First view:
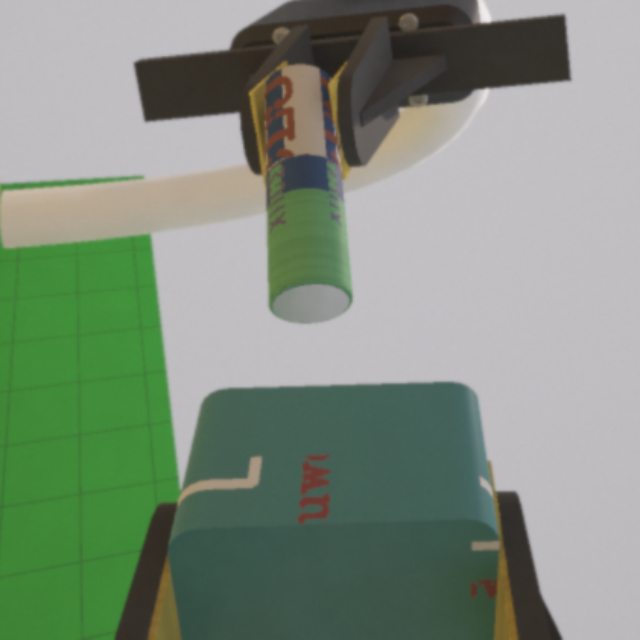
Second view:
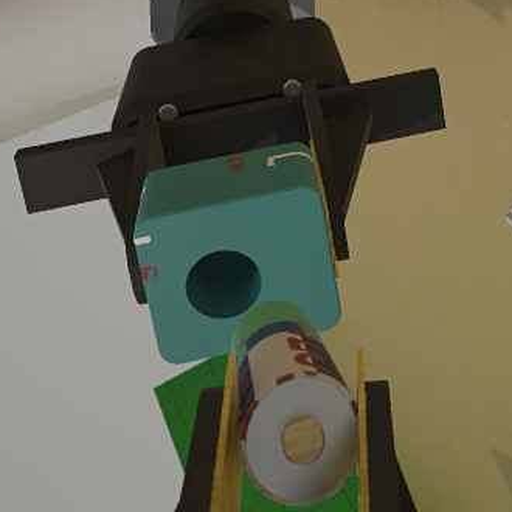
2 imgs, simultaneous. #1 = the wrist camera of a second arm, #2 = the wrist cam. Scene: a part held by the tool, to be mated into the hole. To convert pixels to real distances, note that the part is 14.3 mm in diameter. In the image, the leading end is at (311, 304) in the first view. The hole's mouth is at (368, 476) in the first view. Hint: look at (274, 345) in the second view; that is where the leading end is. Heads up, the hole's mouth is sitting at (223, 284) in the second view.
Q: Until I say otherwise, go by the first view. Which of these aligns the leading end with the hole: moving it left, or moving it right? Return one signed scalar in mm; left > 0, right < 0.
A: -10.0
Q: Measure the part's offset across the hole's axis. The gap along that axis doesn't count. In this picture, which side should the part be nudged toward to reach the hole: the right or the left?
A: It should be nudged toward the right.
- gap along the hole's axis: 31.1 mm
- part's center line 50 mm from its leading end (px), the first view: (298, 87)
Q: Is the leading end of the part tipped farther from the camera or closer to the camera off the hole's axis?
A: farther
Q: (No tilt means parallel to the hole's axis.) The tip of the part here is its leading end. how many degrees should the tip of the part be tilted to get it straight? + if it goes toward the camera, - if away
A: +22°
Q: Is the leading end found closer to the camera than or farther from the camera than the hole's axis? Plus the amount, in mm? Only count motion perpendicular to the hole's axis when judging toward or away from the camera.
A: closer, 4.9 mm
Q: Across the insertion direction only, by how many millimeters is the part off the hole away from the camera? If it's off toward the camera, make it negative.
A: -4.9 mm
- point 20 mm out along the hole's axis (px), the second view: (223, 346)
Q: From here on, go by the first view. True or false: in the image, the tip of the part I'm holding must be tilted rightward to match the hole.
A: False
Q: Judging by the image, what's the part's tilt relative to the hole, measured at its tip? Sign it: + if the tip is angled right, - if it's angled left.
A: 7°
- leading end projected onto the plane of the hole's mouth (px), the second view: (266, 249)
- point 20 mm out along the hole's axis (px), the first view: (368, 375)
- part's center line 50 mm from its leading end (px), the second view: (302, 438)
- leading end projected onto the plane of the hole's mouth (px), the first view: (297, 449)
